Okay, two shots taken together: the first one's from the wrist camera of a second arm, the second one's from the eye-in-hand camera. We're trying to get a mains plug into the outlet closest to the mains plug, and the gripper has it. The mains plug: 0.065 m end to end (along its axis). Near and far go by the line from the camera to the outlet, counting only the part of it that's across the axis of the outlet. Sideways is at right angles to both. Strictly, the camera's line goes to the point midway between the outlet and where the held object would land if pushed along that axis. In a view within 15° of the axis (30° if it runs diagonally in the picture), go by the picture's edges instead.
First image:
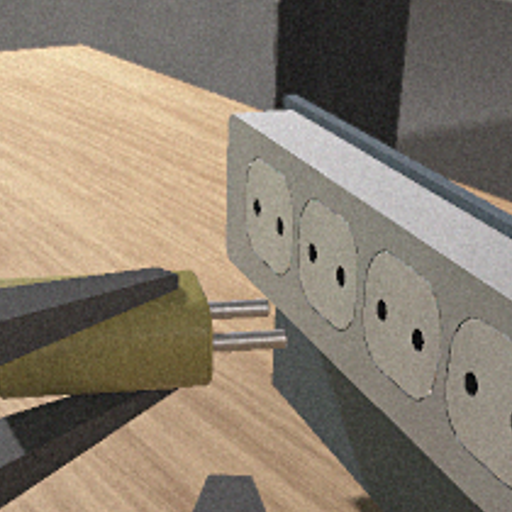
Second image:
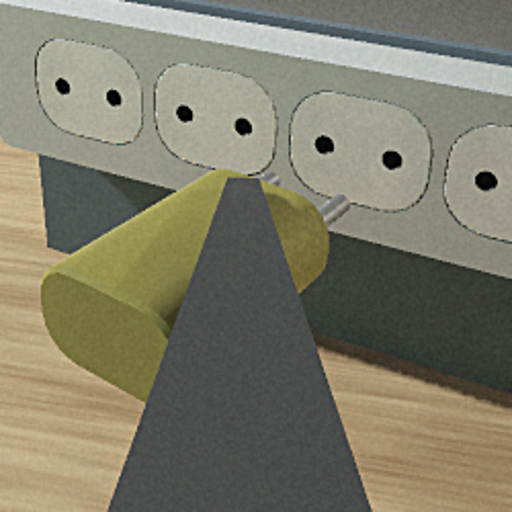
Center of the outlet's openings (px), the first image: (399, 324)
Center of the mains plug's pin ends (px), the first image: (276, 322)
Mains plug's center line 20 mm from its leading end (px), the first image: (193, 327)
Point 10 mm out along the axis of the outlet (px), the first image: (363, 329)
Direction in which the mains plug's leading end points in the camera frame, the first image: [0.98, -0.08, 0.19]
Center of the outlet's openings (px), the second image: (357, 152)
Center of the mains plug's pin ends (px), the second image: (307, 190)
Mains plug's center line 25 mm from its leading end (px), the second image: (244, 236)
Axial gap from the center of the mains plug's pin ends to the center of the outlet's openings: 32.2 mm
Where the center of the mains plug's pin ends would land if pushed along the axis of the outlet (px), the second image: (352, 138)
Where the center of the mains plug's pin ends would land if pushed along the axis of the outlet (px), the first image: (397, 307)

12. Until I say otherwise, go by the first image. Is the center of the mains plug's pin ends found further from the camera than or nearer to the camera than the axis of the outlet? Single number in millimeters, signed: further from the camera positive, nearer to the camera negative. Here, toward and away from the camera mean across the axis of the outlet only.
0.0

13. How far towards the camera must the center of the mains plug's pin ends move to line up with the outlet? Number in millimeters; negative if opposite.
0.0

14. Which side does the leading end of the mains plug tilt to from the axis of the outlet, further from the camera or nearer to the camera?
Nearer

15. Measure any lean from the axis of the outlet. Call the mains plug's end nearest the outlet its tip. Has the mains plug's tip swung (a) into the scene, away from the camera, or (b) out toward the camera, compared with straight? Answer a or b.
b

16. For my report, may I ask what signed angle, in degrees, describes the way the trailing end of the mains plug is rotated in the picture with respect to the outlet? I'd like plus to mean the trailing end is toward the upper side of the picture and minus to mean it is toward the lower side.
+4.1°
